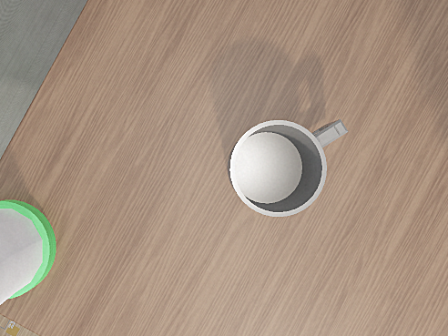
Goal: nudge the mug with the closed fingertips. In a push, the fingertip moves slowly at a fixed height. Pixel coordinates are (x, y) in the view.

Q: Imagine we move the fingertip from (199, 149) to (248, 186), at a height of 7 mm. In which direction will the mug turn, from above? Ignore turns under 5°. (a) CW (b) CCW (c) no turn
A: b
